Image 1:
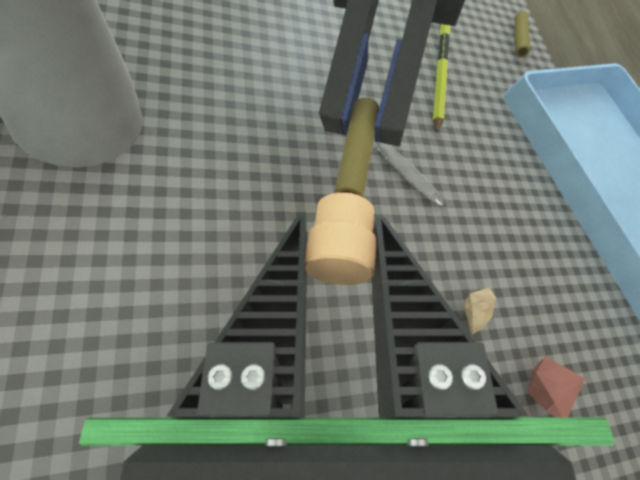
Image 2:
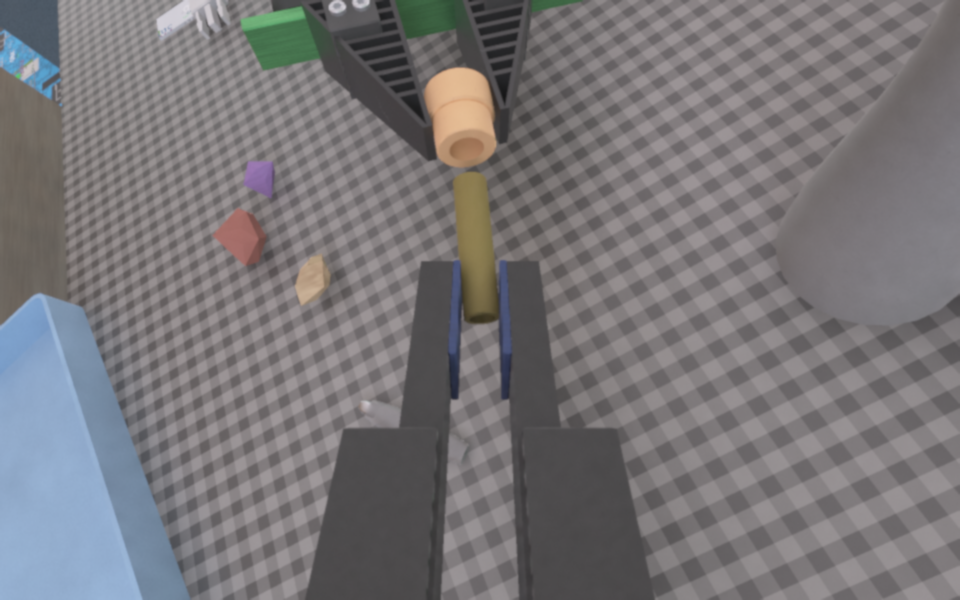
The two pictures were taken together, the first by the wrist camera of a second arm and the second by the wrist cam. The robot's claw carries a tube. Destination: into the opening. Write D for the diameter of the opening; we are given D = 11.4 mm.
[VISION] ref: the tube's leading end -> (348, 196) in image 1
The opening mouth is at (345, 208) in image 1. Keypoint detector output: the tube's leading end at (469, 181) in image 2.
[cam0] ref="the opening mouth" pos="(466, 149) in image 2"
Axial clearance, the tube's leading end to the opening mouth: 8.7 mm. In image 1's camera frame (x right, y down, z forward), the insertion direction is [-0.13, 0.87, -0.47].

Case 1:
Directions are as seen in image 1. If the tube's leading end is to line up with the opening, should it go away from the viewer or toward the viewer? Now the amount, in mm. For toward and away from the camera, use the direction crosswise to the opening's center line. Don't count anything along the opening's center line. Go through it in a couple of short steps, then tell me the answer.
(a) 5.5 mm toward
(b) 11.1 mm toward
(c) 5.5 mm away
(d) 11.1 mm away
Image 1: tip at (348, 196), opening at (345, 208)
Image 2: tip at (469, 181), opening at (466, 149)
Let g be the gap along the axis, d the offset away from image 1's camera, and s the offset to the right in image 1
s ≈ 0.5 mm
In image 1 it looks 4.3 mm out along the axis: 0.84 g - 0.54 d = 4.3
In image 2 it looks 10.2 mm out along the axis: 0.79 g + 0.61 d - 0.05 s = 10.2
Solving: g = 8.7 mm, d = 5.5 mm
=> a
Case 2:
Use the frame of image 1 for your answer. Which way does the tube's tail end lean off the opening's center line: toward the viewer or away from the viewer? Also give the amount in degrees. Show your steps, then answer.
Tip at (348, 196)
30 mm back along its center line: (360, 137)
If it were straight, that would be at (355, 135)
The difference has a component of 1.0 px away from the viewer
At about 1.74 px/mm, that's 1.0 / 1.74 = 0.6 mm
Its tail end leans asin(0.6 / 30) = 1° that way, so its tip points toward the viewer
=> Away, 1°
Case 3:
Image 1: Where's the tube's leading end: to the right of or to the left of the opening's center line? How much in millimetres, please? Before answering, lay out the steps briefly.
Tip at (348, 196), opening at (345, 208)
Gap along the axis ≈ 8.7 mm
Pushed straight in, it lands at (346, 216)
Its miss has a component of 1.3 px to the right
Scale that way ≈ 2.85 px/mm
Offset = 1.3 / 2.85 = 0.5 mm
=> Right, 0.5 mm
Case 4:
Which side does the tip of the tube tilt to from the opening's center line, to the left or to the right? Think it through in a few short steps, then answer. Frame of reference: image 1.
Tip at (348, 196)
30 mm back along its center line: (360, 137)
If it were straight, that would be at (355, 135)
The difference has a component of 5.2 px to the right
At about 2.47 px/mm, that's 5.2 / 2.47 = 2.1 mm
Its tail end leans asin(2.1 / 30) = 4° that way, so its tip points to the left
=> Left
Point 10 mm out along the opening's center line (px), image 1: (348, 184)
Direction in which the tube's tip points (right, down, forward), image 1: [-0.20, 0.85, -0.48]
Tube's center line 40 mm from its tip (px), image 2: (480, 294)
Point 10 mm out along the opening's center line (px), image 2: (471, 174)
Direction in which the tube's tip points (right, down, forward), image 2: [-0.08, -0.93, 0.36]
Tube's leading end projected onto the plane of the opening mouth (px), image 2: (466, 160)
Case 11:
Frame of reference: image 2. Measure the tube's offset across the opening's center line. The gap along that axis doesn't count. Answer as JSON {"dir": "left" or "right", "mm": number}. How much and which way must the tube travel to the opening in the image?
{"dir": "right", "mm": 0.9}
